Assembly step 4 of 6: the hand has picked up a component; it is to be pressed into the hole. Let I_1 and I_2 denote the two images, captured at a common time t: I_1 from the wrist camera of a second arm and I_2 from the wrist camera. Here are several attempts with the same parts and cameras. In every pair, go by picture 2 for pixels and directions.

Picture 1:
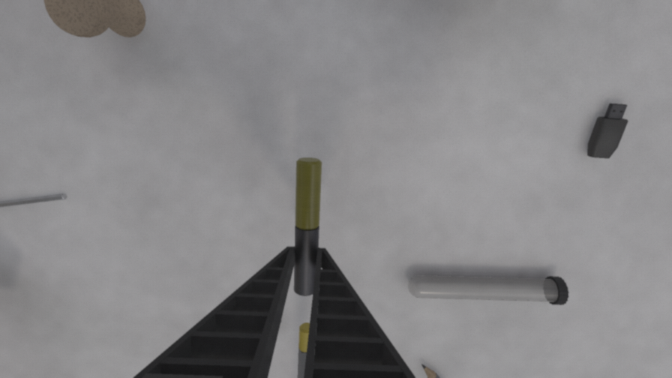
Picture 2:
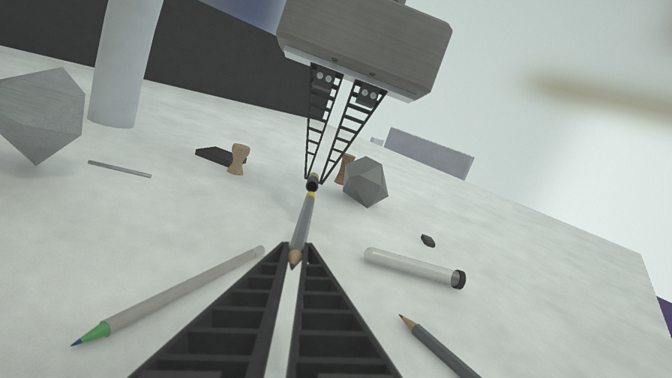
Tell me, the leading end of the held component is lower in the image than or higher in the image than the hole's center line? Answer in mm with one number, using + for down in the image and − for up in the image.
4.1
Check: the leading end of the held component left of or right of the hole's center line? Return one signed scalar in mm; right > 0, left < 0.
-0.3
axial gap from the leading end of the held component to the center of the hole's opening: 24.0 mm

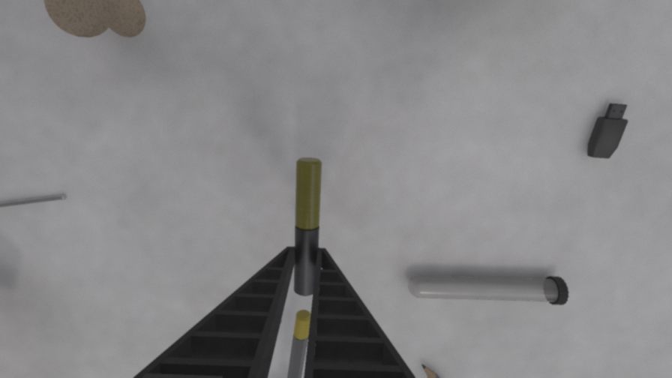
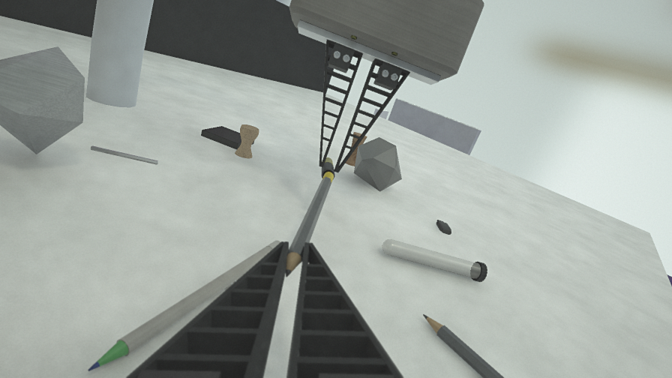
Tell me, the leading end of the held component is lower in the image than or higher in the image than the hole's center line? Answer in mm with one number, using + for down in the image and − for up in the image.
-1.8
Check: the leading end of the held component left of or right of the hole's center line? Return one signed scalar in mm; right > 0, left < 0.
0.5
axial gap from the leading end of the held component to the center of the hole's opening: 12.2 mm

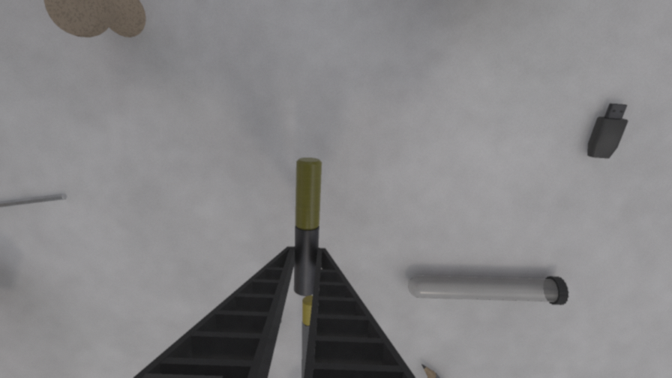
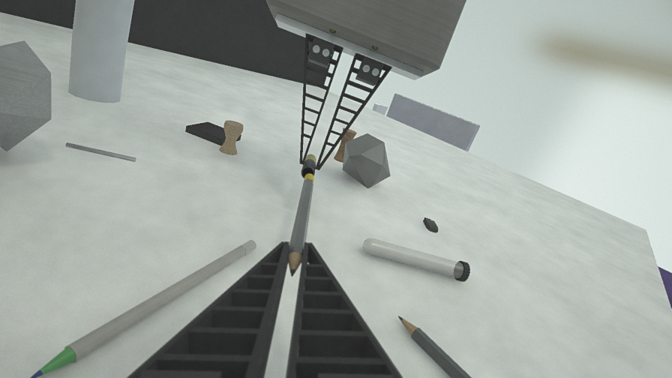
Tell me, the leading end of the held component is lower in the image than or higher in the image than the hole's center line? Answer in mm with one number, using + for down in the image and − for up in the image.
2.7
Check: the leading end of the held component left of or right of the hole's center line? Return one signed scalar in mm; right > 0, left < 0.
1.5
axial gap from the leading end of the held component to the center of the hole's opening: 6.2 mm

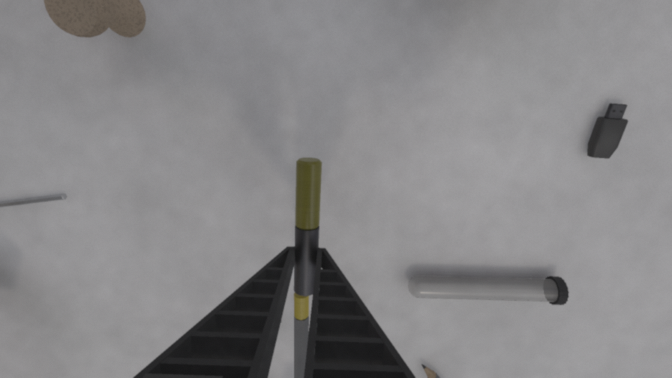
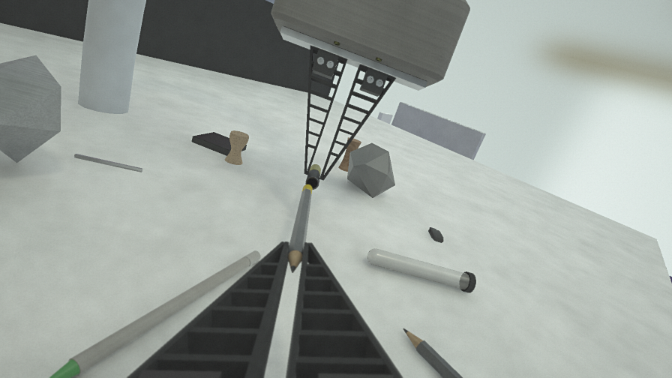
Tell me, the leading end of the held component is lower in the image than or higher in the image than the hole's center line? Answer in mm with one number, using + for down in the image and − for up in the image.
3.6
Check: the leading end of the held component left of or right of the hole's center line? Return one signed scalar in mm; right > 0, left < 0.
-3.6
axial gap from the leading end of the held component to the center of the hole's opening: 4.4 mm

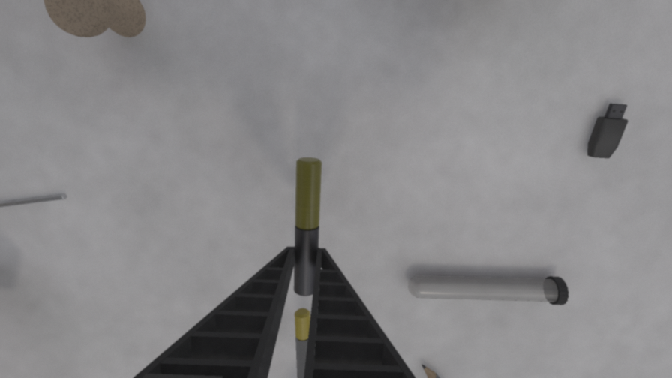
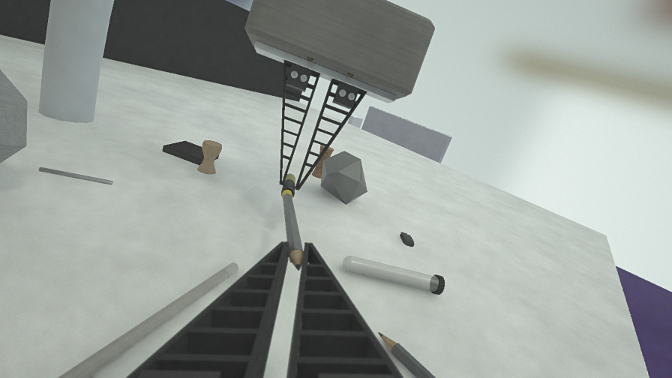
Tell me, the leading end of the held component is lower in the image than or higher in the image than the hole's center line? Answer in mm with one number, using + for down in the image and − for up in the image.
-2.3
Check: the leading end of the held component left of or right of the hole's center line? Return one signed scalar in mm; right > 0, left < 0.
-0.3
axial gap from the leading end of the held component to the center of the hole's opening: 10.6 mm

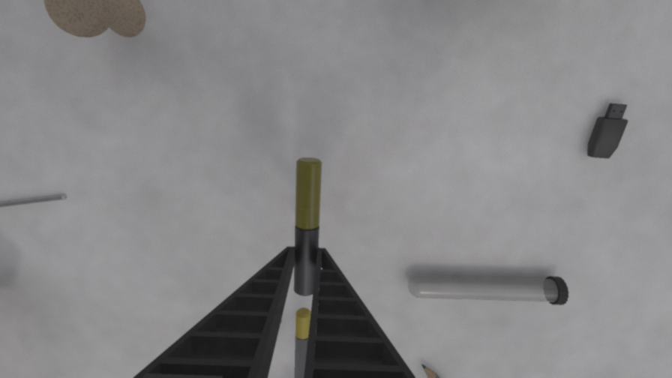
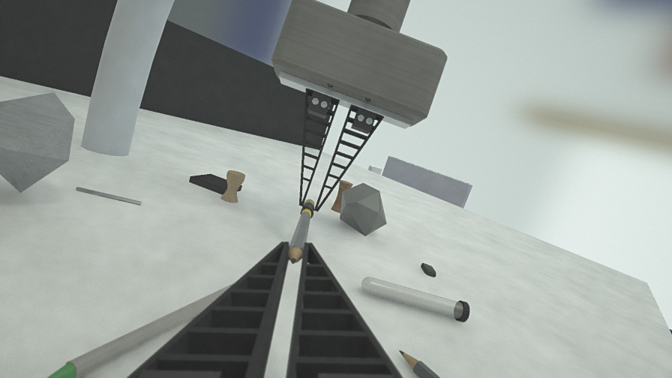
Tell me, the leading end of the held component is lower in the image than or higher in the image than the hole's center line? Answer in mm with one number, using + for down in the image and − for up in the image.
-1.4
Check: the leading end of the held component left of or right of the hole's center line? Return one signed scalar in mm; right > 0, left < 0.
0.0
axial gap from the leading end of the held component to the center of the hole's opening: 11.0 mm
